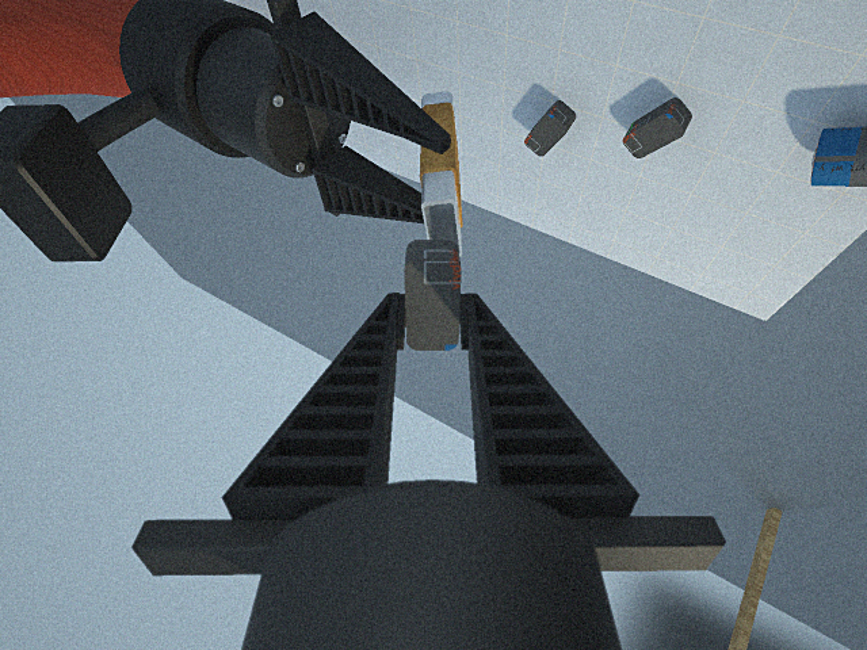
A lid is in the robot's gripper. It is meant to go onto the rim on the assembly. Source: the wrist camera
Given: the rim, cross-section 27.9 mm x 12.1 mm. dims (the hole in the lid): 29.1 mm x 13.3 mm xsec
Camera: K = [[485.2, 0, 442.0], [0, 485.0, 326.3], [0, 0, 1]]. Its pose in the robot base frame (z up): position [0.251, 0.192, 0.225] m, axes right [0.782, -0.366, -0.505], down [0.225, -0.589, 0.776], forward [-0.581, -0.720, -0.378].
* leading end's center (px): (432, 285)
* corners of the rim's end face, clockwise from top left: (420, 202), (454, 198), (462, 257), (431, 261)
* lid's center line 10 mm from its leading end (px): (432, 300)
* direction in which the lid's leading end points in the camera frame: [-0.02, -0.55, 0.83]
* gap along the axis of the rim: 31 mm
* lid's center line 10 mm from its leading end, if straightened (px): (432, 308)
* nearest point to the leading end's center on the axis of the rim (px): (443, 292)
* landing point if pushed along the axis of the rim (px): (432, 224)
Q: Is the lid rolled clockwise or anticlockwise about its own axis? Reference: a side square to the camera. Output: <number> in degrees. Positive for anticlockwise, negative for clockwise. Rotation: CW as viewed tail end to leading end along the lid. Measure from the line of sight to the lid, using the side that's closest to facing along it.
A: 0
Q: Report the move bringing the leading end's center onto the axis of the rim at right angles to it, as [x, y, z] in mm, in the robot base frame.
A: [1.9, -4.3, -1.2]
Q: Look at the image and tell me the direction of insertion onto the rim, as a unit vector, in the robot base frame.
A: [-0.55, 0.00, -0.83]
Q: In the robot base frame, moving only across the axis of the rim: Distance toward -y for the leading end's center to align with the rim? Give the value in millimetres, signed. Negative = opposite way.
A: 4
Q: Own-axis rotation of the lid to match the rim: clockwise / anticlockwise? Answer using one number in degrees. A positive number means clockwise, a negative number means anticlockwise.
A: -8
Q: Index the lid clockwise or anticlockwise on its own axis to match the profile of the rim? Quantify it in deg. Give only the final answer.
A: anticlockwise, 8°
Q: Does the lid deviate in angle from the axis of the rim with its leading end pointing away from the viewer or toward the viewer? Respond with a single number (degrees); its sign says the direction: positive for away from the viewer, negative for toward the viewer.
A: 17
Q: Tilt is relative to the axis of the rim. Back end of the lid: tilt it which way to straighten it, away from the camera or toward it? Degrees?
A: Away from the camera, 17°
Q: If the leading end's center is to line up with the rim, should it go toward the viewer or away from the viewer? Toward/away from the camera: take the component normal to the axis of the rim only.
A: away
